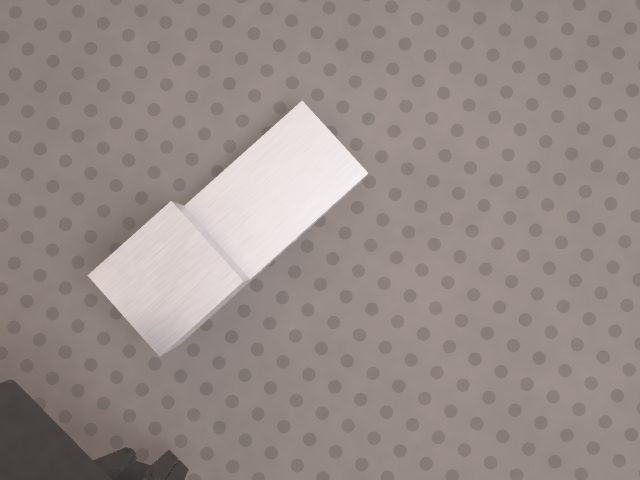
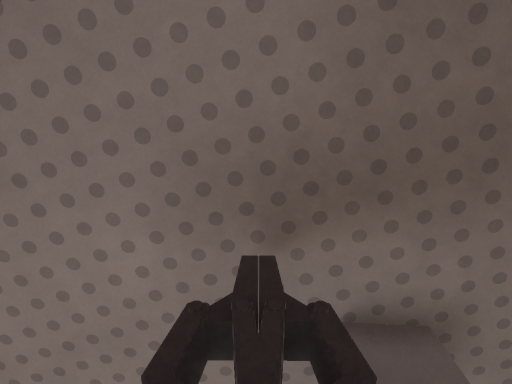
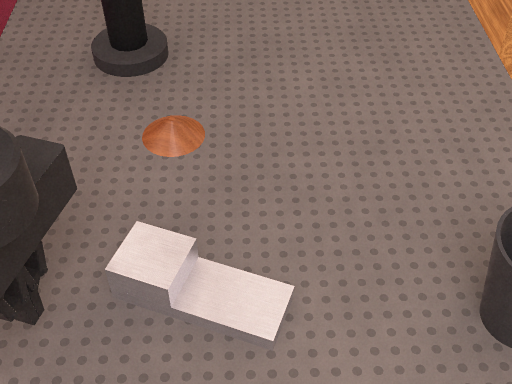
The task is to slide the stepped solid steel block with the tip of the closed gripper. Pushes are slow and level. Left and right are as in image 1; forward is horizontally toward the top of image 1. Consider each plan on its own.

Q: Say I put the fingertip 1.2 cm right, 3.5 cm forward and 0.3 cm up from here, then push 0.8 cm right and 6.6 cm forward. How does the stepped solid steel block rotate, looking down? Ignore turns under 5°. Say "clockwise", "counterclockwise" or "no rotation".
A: clockwise

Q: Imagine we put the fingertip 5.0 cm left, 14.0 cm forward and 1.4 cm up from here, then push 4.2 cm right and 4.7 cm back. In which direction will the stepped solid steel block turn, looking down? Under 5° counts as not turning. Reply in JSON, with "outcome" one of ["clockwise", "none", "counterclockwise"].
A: {"outcome": "counterclockwise"}

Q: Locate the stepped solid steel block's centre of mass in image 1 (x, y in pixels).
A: (214, 244)
